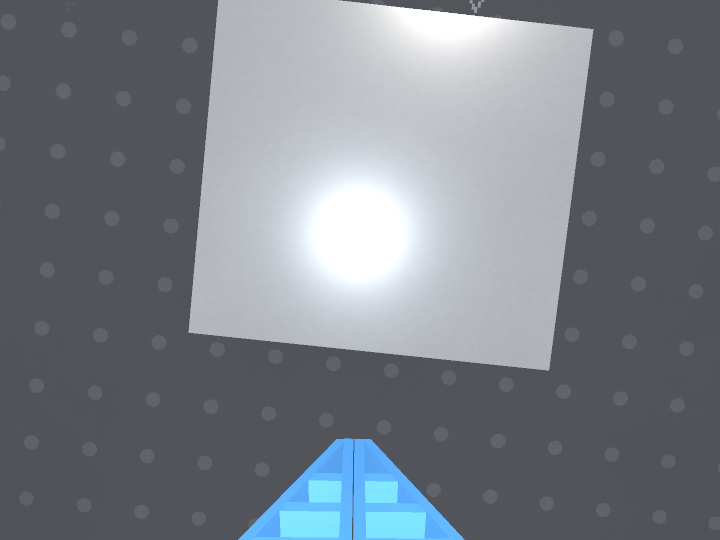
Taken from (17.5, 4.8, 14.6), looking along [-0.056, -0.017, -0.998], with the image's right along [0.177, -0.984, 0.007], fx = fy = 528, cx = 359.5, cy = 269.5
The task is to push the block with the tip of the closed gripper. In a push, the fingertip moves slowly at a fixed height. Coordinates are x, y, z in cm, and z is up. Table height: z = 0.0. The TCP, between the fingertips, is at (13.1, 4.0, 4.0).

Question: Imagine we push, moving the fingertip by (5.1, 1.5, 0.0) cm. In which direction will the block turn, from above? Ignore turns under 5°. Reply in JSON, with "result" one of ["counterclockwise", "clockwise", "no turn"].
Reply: {"result": "clockwise"}

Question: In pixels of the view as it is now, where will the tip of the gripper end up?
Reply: (327, 195)

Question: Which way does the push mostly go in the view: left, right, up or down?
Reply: up

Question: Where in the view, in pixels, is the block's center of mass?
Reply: (377, 201)

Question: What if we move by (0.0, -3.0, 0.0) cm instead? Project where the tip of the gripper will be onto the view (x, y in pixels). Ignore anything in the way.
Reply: (494, 480)

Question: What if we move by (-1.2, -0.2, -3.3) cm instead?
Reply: (352, 450)

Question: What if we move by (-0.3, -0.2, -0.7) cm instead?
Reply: (361, 457)

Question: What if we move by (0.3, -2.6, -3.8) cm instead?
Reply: (450, 405)
